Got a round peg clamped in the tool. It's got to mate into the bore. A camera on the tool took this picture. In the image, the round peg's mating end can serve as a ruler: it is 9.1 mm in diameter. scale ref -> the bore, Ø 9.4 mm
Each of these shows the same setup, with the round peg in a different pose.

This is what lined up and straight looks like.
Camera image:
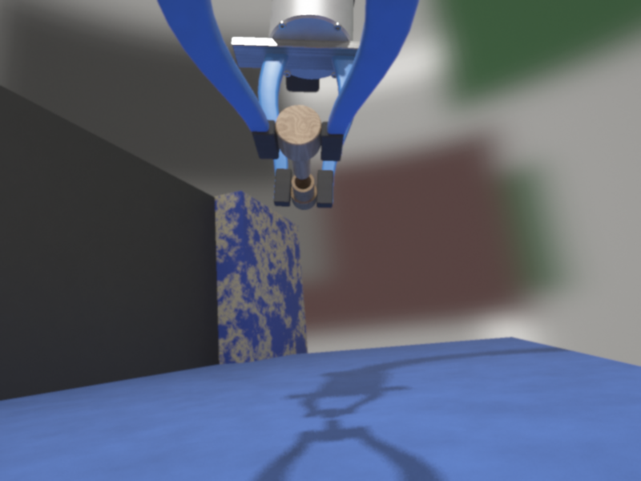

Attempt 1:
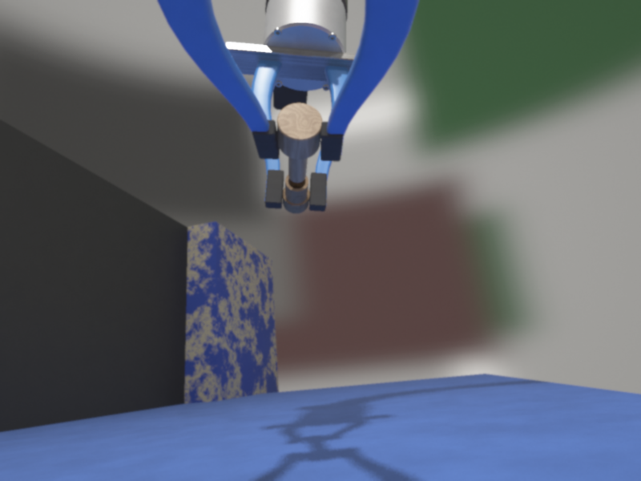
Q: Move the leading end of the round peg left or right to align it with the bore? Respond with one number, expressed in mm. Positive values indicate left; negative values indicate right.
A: 0.0
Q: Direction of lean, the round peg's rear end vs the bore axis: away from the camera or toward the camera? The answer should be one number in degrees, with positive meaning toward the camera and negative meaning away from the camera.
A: 0
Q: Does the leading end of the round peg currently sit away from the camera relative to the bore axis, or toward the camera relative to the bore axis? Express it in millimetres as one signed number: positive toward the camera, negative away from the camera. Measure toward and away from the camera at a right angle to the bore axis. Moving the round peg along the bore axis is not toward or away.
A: 0.0
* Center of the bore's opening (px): x=297, y=181
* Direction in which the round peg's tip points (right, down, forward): [-0.08, 0.37, 0.93]

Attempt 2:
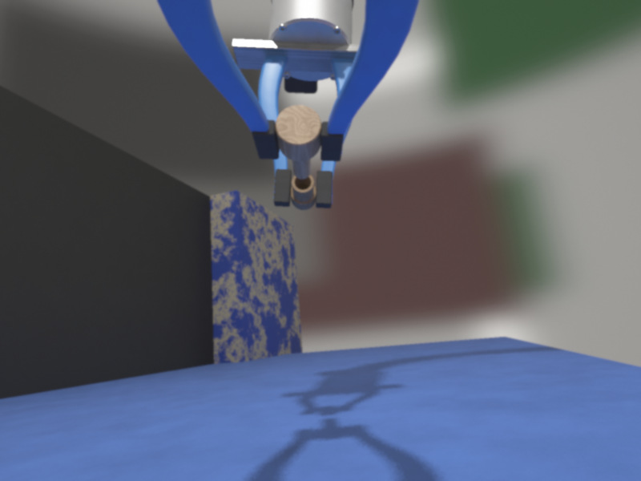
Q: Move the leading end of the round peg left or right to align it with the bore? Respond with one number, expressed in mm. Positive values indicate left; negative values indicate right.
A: -0.1
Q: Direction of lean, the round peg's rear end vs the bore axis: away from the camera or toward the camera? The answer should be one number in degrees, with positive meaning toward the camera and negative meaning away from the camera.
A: 0
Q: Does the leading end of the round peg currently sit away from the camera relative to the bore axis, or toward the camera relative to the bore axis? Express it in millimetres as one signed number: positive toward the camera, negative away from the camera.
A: +1.4
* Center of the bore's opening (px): x=302, y=182
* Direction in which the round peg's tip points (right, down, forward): [-0.01, 0.28, 0.96]

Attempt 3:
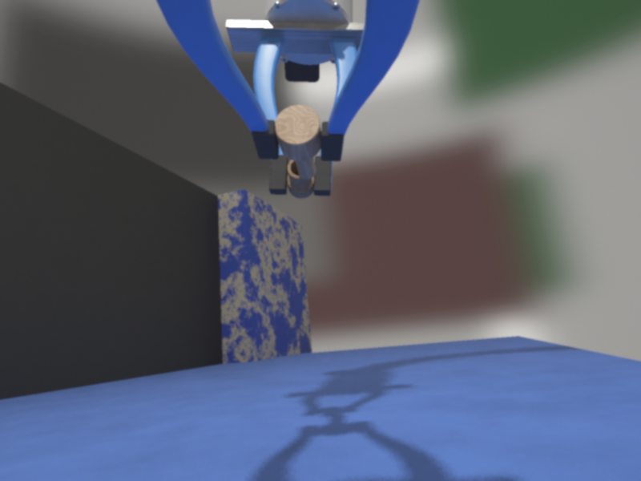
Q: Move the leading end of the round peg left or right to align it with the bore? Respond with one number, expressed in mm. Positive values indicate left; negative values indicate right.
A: +4.0
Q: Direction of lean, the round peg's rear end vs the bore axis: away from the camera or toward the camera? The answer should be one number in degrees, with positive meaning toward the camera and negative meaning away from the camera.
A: -1
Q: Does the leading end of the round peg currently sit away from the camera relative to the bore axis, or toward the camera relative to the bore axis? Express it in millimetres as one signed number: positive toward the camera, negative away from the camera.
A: +3.4
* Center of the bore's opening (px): x=299, y=167
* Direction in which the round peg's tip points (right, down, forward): [0.06, 0.28, 0.96]

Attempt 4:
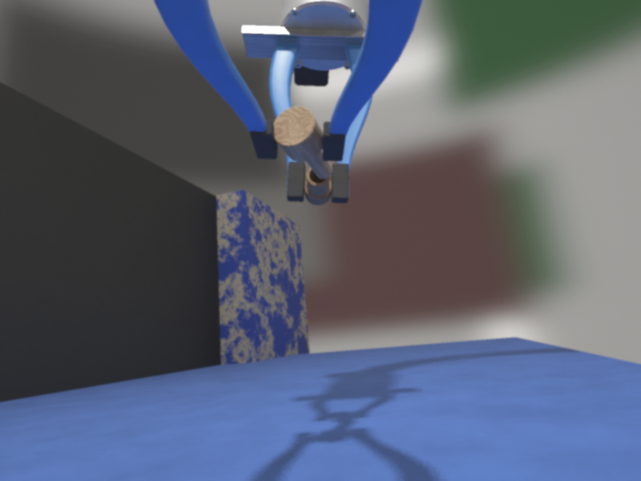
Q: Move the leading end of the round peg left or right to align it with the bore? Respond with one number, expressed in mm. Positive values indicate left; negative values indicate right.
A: +3.4
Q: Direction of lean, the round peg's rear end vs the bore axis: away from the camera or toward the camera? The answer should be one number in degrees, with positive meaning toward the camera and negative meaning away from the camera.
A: 0
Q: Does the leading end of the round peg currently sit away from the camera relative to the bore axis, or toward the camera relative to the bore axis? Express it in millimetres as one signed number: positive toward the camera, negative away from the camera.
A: -0.7
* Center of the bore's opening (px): x=318, y=175
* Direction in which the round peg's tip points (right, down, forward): [0.31, 0.27, 0.91]

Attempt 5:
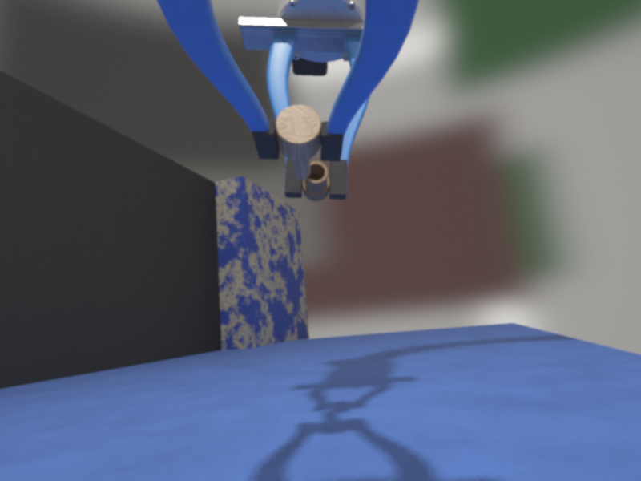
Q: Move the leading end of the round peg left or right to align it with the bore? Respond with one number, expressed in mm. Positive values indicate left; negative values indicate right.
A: -7.4
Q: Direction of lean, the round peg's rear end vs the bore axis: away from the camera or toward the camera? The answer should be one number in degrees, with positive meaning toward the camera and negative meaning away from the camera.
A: -3
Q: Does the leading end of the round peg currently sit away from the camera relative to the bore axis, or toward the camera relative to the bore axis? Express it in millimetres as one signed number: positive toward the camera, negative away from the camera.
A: +0.3
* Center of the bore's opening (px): x=315, y=172
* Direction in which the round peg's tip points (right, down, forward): [-0.01, 0.29, 0.96]

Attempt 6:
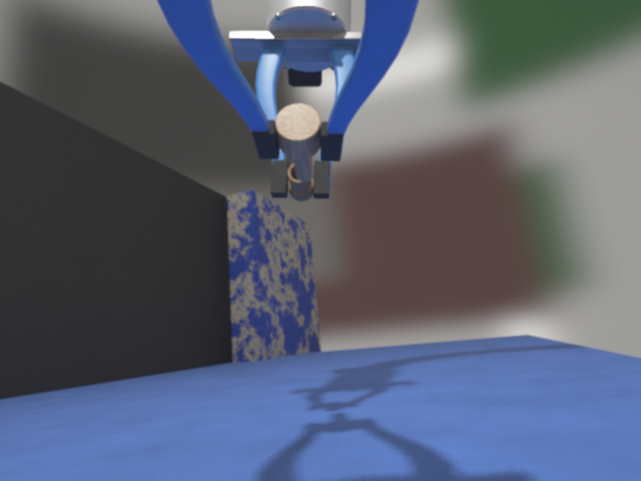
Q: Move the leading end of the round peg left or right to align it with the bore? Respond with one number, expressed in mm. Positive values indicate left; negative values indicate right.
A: +2.8
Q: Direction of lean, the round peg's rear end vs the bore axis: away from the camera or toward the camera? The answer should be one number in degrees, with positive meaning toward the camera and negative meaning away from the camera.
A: -4
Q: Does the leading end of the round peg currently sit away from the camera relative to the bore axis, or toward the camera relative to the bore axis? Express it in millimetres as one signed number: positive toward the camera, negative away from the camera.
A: +7.5
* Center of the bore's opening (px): x=298, y=172
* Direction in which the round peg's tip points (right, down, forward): [0.03, 0.35, 0.94]

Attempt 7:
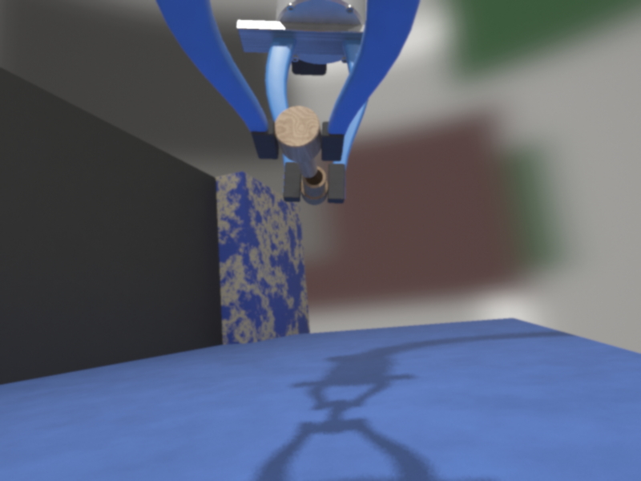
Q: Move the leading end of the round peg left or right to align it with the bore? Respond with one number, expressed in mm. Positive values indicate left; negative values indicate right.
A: -2.6
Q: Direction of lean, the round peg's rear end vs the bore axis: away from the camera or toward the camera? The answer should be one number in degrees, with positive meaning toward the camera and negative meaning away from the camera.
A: -1
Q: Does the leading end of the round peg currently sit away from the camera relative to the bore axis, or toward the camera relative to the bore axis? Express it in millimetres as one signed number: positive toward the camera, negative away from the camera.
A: -2.6
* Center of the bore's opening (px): x=314, y=176
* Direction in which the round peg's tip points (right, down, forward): [0.09, 0.24, 0.97]
